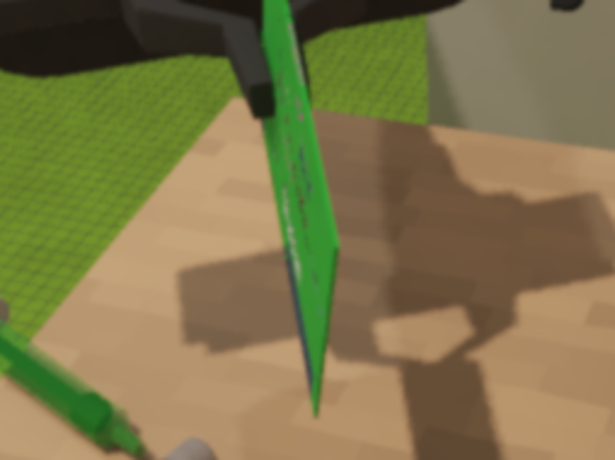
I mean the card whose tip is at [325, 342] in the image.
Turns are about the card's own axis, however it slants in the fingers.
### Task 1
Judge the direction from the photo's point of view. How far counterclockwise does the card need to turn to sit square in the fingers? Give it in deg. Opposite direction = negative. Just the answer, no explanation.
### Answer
6
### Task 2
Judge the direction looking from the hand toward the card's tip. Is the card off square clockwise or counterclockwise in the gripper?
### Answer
counterclockwise
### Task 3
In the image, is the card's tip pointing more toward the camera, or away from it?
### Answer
toward
